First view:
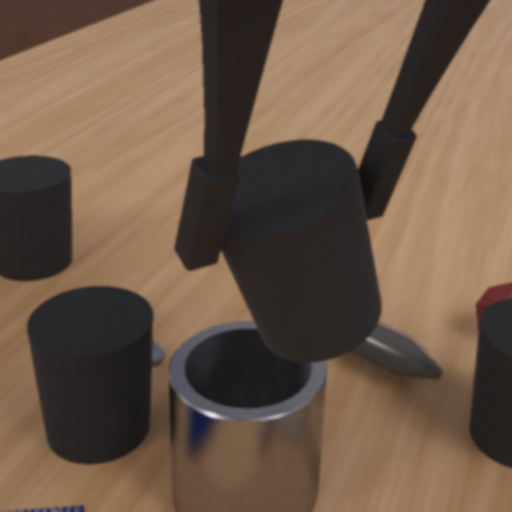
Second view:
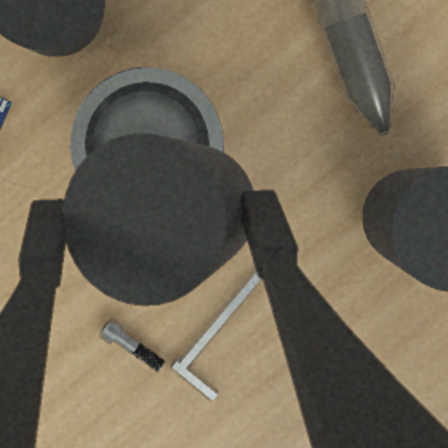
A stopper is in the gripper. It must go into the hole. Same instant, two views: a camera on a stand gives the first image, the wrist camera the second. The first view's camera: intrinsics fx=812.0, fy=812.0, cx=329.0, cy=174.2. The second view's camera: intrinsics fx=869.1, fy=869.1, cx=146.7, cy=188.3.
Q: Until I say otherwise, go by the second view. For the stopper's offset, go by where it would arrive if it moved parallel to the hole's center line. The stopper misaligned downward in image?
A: Yes
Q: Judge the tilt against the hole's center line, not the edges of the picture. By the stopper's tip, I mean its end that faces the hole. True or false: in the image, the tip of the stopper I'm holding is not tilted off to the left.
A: True
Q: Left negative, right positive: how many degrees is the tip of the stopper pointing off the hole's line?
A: 19°
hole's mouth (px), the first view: (248, 365)
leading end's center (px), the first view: (320, 314)
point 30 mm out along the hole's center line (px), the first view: (251, 266)
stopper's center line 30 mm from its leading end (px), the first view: (290, 218)
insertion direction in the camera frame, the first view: [-0.06, 0.91, 0.41]
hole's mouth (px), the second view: (147, 144)
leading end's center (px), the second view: (194, 207)
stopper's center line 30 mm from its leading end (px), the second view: (156, 216)
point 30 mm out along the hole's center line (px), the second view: (148, 144)
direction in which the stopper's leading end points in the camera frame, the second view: [0.32, -0.04, 0.95]
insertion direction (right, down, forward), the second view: [-0.01, -0.05, 1.00]
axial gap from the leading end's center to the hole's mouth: 22 mm
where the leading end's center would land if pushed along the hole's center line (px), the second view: (189, 201)
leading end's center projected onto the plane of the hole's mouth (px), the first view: (315, 385)
